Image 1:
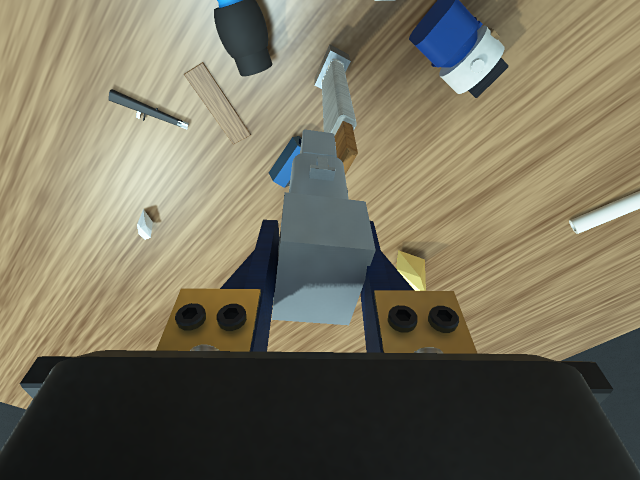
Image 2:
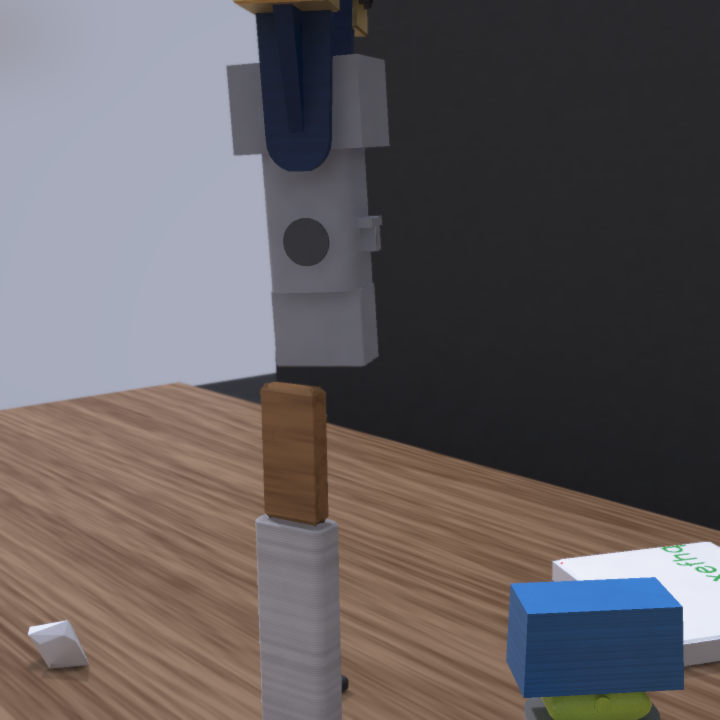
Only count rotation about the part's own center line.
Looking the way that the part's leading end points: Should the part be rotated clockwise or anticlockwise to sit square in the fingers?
anticlockwise
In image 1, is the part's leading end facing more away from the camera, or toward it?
away
